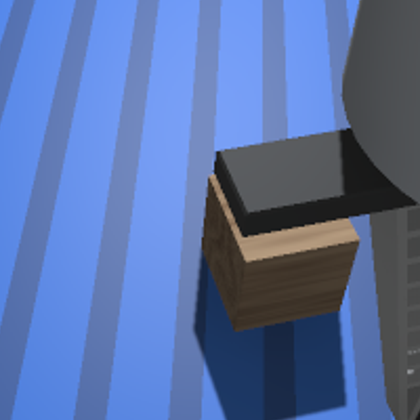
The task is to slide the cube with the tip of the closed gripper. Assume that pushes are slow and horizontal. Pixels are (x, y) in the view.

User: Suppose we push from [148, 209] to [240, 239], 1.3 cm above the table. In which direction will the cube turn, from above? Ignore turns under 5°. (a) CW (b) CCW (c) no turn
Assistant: a
